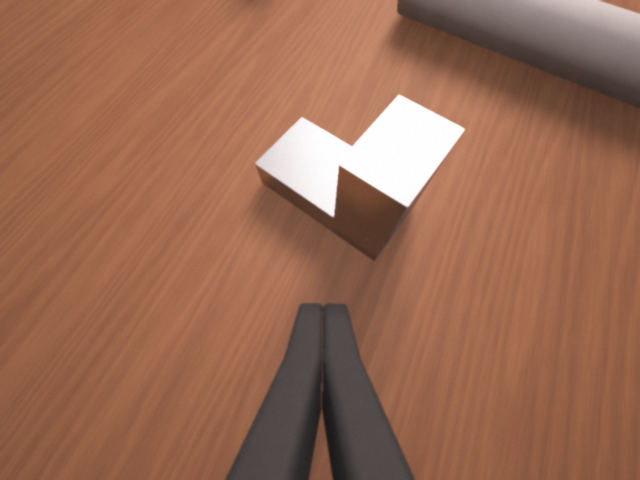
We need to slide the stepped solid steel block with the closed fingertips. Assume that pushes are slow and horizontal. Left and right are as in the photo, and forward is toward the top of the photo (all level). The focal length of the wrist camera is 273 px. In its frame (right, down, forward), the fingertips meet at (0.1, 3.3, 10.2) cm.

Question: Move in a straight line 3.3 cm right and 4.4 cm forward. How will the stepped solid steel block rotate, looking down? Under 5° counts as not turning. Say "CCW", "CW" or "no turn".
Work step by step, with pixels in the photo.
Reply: The push goes from (322, 329) to (399, 222).
In the photo, it goes mostly up.
The center of mass is at (356, 183).
The push's line passes right of the center of mass.
Pushing up, right of the center of mass, turns it counterclockwise.
Answer: CCW

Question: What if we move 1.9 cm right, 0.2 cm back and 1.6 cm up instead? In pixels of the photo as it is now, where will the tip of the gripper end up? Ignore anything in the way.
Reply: (381, 331)

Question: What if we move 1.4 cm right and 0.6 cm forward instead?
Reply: (359, 313)

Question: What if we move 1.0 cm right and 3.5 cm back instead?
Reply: (353, 441)

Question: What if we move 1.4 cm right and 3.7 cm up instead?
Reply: (381, 321)

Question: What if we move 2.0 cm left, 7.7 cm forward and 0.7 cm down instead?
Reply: (282, 169)
